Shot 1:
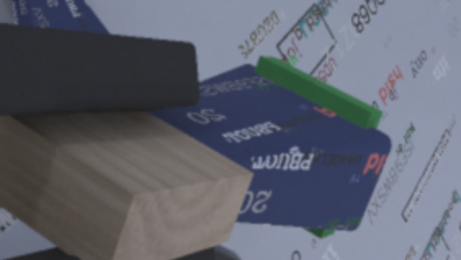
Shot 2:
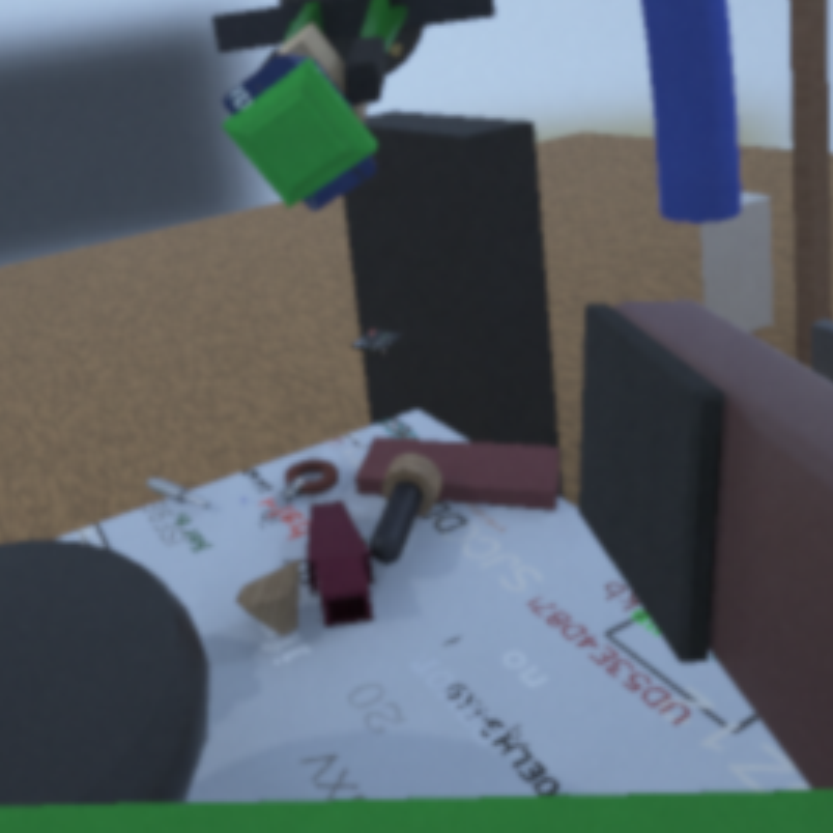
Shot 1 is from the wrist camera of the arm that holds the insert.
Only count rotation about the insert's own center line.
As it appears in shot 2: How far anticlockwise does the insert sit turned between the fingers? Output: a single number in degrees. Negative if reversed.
+29.5
